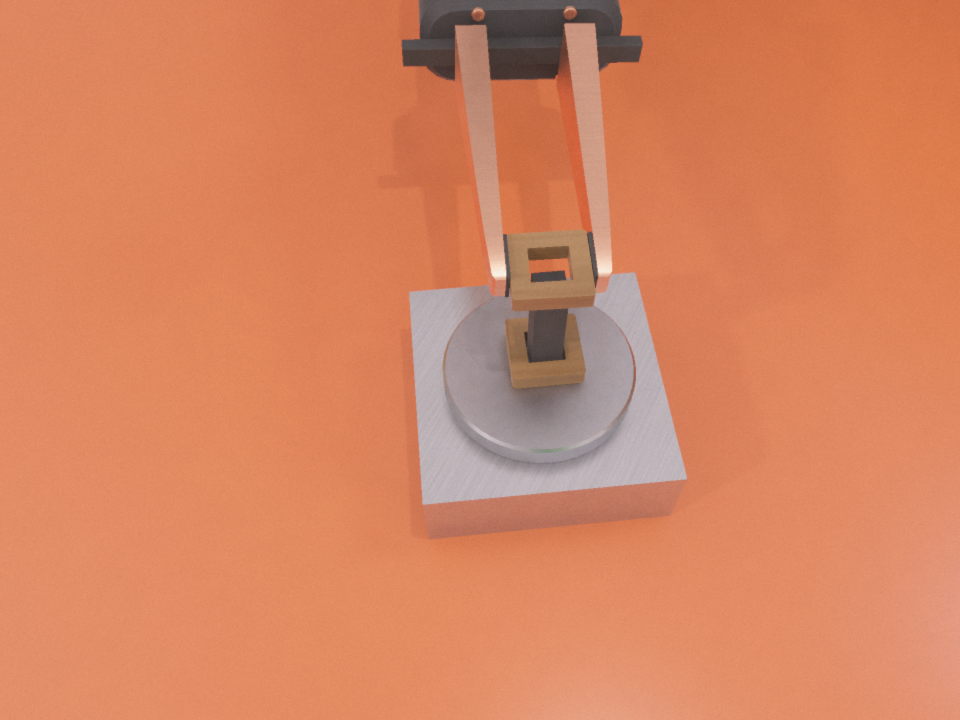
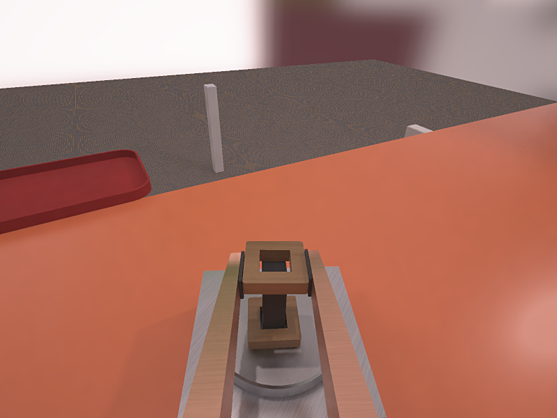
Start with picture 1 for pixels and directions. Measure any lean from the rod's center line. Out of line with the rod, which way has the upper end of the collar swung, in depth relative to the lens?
Toward the lens

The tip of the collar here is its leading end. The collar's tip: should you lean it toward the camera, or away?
toward

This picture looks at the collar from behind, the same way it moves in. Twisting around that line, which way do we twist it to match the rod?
Counterclockwise.

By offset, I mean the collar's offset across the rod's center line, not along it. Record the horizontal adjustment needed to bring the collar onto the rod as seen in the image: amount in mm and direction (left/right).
1 mm right

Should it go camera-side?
Yes.
